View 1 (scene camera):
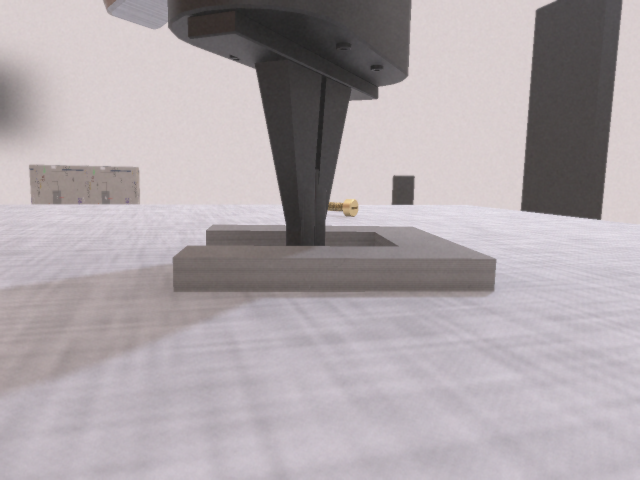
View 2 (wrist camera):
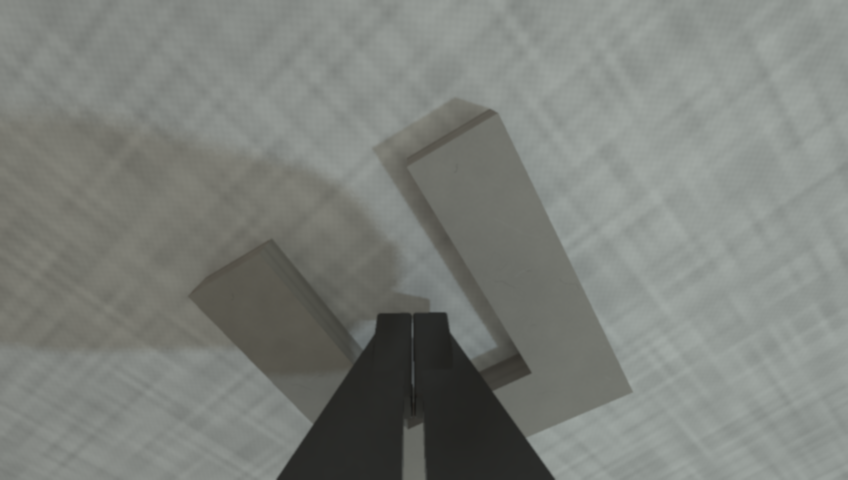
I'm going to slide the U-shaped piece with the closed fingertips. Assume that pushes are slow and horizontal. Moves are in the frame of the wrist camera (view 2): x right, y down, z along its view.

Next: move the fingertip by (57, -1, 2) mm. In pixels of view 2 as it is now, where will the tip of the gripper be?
(599, 318)

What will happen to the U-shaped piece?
It slides, and turns clockwise by about 20° (seen from above).
